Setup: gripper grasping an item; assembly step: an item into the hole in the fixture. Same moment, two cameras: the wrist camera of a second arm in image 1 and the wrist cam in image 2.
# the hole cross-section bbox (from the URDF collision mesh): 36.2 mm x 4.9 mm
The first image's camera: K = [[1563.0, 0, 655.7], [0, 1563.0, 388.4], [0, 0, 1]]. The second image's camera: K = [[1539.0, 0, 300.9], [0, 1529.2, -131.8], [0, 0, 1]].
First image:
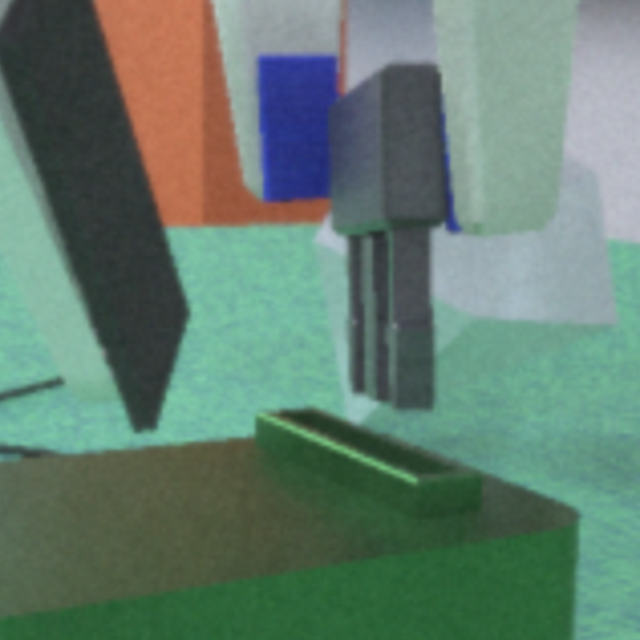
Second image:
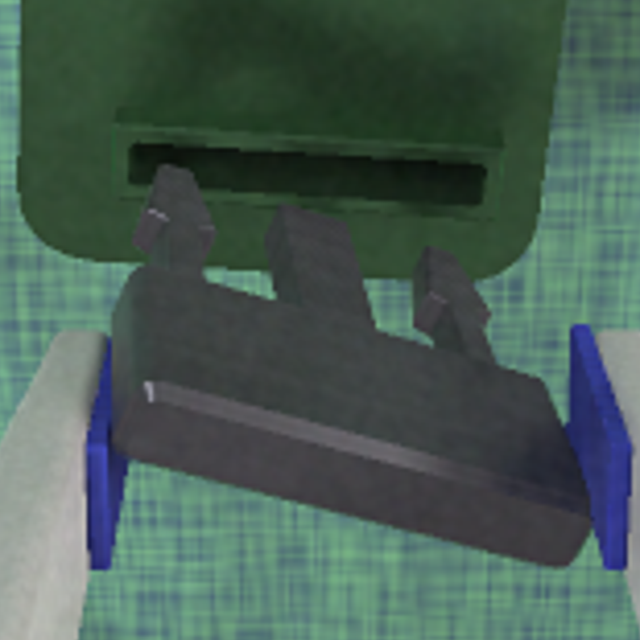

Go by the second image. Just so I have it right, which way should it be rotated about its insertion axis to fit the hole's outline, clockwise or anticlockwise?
Anticlockwise
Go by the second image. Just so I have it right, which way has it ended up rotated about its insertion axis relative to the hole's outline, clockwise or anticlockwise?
Clockwise
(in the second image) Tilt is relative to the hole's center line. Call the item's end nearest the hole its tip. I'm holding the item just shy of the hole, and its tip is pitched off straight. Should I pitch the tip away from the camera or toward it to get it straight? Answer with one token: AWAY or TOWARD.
AWAY
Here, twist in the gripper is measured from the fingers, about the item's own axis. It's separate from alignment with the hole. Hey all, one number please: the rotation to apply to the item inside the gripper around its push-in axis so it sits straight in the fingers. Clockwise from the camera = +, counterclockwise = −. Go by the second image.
-23°
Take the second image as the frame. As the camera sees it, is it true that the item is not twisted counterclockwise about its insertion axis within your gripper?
Yes
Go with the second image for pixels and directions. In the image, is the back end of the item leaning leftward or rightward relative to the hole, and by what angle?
Rightward, 7°
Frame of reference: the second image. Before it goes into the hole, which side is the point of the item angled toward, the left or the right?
It's angled toward the left.
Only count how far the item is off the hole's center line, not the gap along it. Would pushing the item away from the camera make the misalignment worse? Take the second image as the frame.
Yes
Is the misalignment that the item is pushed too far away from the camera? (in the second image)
Yes
